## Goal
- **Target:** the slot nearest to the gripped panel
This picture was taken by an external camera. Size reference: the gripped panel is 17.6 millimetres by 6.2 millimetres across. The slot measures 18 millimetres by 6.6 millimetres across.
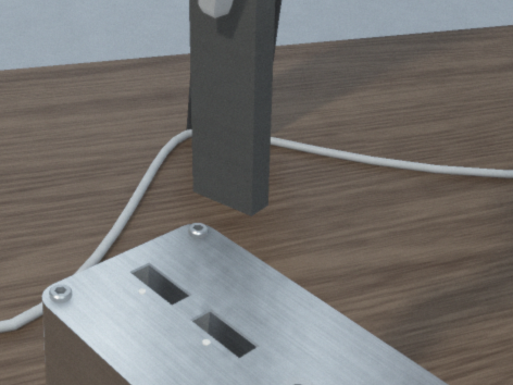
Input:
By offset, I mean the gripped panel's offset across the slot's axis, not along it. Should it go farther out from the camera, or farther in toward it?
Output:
Farther out from the camera, 3 mm.
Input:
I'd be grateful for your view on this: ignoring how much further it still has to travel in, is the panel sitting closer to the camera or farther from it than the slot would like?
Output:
closer
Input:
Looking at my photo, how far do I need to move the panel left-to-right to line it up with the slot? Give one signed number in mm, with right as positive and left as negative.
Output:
+2 mm
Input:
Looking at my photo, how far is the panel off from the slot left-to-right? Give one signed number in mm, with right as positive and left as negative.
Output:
-2 mm
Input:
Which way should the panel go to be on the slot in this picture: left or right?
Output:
right
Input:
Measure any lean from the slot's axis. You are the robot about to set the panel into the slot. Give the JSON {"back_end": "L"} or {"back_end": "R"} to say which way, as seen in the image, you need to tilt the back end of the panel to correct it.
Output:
{"back_end": "R"}
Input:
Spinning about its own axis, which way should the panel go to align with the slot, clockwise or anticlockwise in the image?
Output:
It should go clockwise.
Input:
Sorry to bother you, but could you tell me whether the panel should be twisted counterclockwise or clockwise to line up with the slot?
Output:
Clockwise
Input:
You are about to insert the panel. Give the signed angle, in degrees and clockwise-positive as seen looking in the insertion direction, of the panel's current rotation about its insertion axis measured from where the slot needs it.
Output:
-6°
